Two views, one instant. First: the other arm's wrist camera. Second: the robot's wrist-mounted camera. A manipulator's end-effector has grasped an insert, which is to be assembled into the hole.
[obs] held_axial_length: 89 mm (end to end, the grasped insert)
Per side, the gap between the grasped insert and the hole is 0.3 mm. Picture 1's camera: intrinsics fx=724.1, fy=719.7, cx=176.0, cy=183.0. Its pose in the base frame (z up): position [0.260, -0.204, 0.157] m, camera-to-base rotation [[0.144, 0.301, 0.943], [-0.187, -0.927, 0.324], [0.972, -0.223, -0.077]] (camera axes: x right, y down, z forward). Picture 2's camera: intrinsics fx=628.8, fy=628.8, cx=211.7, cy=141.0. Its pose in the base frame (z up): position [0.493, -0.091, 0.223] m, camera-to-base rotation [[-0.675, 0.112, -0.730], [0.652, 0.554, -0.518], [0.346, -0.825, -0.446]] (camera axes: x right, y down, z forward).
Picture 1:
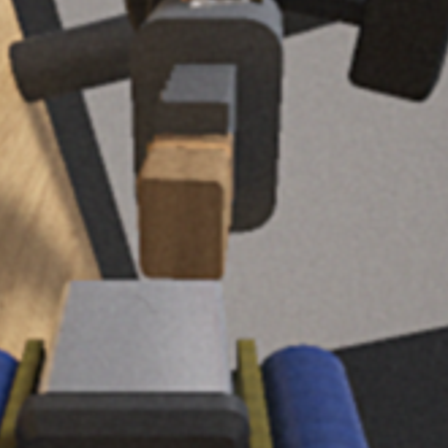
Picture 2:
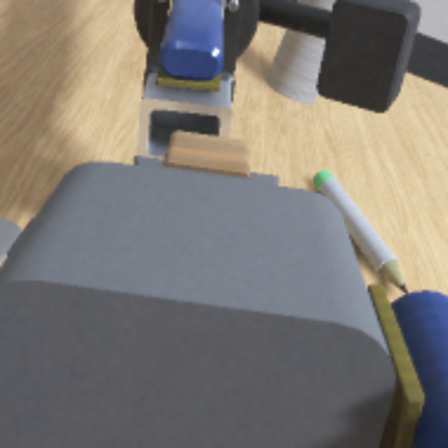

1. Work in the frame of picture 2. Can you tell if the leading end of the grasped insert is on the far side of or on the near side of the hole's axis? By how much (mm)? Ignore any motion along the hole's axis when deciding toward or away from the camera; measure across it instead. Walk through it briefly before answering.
Picture 2: tip at [207, 161], hole at [183, 136]
Picture 1: tip at [180, 231], hole at [144, 358]
Let g be the gap along the axis, d the offset away from picture 2's camera, and s the offset to the right in picture 2
s ≈ 7.1 mm
In picture 2 it looks 5.7 mm out along the axis: 0.44 g + 0.9 d - 0.04 s = 5.7
In picture 1 it looks 20.8 mm out along the axis: 0.65 g - 0.02 d + 0.76 s = 20.8
Solving: g = 23.5 mm, d = -4.9 mm
So: 4.9 mm to the near side
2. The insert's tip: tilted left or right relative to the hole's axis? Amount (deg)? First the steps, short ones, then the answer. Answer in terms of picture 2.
Tip at [207, 161]
50 mm back along its center line: [193, 259]
If it were straight, that would be at [203, 288]
The difference has a component of 12.3 px left
At about 5.43 px/mm, that's 12.3 / 5.43 = 2.3 mm
Its tail end leans asin(2.3 / 50) = 3° that way, so its tip points right
So: 3° right
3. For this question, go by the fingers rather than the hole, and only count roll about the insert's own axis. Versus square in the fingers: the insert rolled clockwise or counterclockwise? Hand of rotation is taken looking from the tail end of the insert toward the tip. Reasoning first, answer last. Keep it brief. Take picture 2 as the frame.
Across its tip, its midline runs from [171, 155] to [244, 166]
Square in the fingers, that would run from [170, 160] to [244, 162]
So it's rolled about 7° clockwise
So: Clockwise
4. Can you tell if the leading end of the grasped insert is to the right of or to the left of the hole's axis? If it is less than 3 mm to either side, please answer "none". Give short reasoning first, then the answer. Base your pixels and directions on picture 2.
Tip at [207, 161], hole at [183, 136]
Gap along the axis ≈ 23.6 mm
Pushed straight in, it lands at [208, 122]
Its miss has a component of 24.4 px right
Scale that way ≈ 3.42 px/mm
Offset = 24.4 / 3.42 = 7.1 mm
So: Right
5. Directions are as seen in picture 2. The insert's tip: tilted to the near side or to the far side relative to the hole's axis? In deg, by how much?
7° to the far side
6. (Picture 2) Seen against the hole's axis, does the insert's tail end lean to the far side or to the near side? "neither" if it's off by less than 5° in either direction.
Near side
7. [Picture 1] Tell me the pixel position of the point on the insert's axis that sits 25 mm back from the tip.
[194, 173]
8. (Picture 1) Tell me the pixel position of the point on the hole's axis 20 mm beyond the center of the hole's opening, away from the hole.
[149, 278]
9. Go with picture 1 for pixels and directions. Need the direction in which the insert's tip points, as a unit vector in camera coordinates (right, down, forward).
[-0.12, 0.40, -0.91]
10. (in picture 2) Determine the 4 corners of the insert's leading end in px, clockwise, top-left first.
[174, 130], [248, 140], [240, 191], [168, 180]
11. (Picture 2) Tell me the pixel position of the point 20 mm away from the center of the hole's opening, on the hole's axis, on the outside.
[179, 169]
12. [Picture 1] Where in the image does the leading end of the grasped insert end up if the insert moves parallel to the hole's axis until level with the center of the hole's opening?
[181, 318]
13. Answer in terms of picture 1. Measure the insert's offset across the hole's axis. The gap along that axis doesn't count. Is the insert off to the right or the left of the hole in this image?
The right
